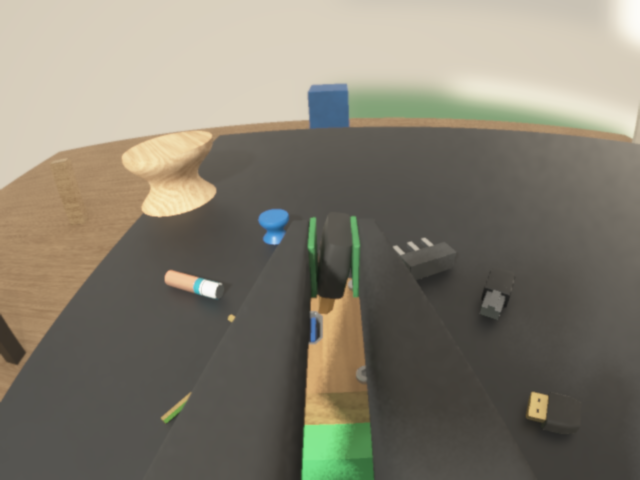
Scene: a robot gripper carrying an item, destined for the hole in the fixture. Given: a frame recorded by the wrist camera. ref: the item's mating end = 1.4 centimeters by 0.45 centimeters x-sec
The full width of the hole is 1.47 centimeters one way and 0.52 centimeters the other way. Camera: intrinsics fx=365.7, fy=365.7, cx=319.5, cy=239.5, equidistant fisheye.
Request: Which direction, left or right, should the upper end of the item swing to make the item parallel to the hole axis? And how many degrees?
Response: Left, 11°

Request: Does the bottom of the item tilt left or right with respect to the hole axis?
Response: Left

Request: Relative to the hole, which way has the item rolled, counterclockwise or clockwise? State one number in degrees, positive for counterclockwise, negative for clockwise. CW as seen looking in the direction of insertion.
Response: -1

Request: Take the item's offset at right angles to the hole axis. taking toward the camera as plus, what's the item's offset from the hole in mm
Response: +4.5 mm

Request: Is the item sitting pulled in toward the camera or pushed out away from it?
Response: Pulled in toward the camera, 4.5 mm.

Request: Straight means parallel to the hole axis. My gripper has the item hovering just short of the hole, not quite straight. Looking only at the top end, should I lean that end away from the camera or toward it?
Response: Away from the camera.

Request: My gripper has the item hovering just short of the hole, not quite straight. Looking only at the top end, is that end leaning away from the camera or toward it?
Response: Toward the camera.

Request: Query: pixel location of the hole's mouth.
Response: [313, 327]

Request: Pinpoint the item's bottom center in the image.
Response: [325, 298]

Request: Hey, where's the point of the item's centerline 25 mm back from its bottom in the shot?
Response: [338, 234]

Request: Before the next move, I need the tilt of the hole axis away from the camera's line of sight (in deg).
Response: 45°

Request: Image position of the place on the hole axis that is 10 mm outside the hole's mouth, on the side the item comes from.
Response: [311, 306]

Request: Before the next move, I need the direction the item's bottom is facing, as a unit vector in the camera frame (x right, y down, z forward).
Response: [-0.13, 0.79, 0.59]

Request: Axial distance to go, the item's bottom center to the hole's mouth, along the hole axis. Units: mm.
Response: 17.0 mm

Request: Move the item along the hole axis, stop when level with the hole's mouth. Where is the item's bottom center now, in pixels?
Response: [327, 335]
